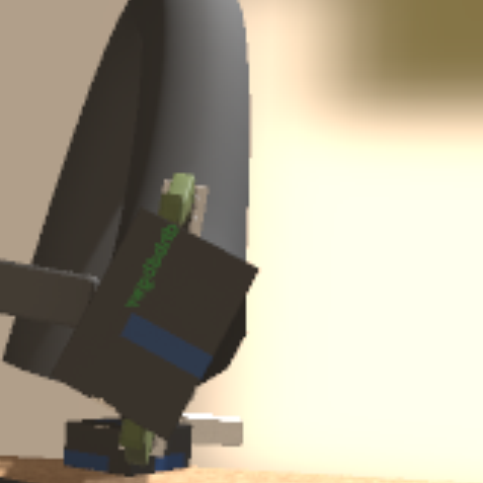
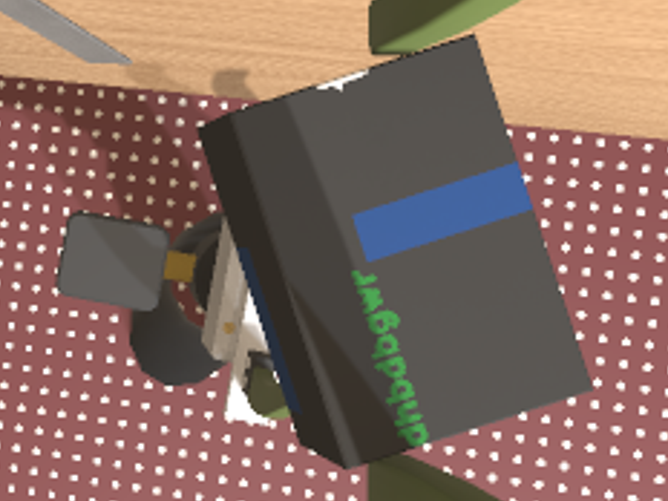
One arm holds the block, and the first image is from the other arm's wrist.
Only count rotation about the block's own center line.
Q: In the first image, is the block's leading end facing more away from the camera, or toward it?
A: toward

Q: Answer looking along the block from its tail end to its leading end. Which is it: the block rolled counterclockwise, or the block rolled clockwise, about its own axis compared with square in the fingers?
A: counterclockwise

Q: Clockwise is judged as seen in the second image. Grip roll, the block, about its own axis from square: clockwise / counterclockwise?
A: counterclockwise

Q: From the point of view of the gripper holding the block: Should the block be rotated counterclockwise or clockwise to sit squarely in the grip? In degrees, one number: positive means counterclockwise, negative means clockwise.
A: -18
